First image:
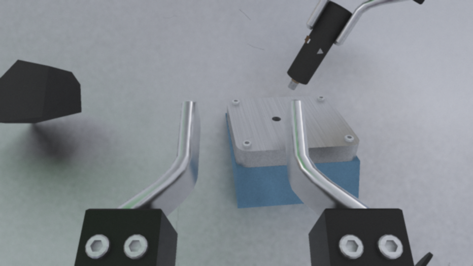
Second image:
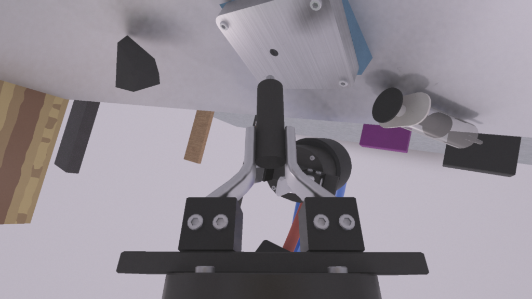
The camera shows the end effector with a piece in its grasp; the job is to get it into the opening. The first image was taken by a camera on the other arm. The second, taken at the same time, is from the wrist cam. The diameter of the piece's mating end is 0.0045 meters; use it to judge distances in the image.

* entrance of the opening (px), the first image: (276, 118)
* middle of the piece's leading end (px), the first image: (291, 87)
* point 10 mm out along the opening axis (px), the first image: (277, 103)
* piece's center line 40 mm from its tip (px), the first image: (332, 20)
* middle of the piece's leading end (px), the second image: (270, 78)
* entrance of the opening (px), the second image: (274, 52)
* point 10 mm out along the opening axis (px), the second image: (266, 66)
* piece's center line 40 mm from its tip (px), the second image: (270, 147)
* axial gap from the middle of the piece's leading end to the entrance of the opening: 18.7 mm
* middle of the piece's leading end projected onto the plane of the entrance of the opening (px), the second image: (283, 50)
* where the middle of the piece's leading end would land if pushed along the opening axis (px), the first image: (287, 117)

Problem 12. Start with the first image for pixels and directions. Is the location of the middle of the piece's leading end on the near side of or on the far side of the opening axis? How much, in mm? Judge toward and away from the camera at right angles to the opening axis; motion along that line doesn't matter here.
far side, 2.3 mm

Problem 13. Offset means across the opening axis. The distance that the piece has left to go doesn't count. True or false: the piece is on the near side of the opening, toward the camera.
False

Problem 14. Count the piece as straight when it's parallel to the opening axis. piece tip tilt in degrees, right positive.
-24

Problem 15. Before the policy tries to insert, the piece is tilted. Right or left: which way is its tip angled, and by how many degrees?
Left, 24 degrees
